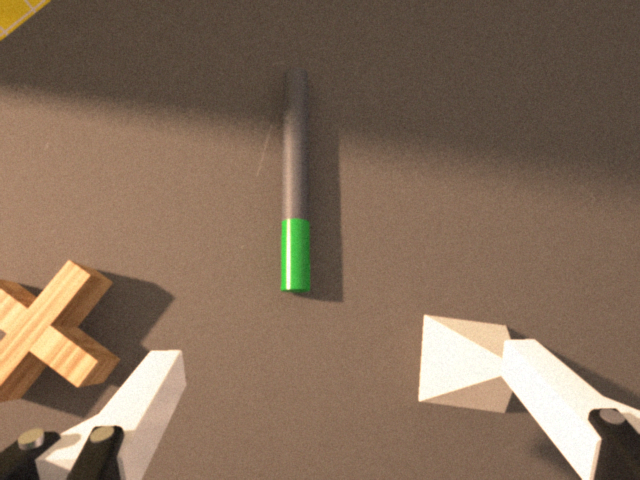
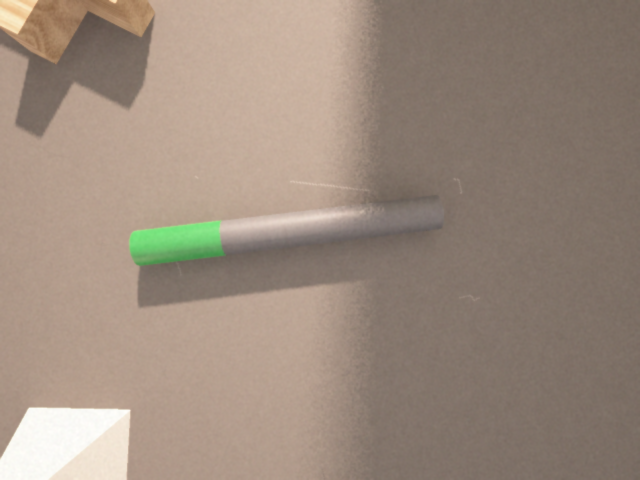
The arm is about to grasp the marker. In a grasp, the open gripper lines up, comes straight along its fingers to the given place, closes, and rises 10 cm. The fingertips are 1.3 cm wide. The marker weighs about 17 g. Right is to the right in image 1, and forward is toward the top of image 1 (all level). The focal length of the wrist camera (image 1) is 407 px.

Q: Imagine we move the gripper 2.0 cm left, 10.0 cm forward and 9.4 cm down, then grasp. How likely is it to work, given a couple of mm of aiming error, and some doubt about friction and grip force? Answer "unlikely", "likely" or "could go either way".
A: likely
